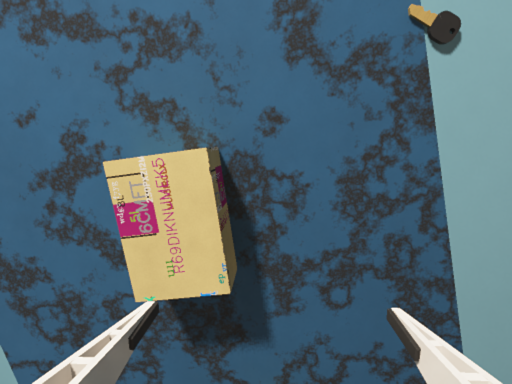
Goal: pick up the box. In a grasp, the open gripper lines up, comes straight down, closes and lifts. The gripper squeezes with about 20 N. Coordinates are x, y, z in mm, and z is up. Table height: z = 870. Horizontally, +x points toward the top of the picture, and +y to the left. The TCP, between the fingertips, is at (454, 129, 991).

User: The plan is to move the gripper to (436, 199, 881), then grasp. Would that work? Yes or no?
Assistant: Yes
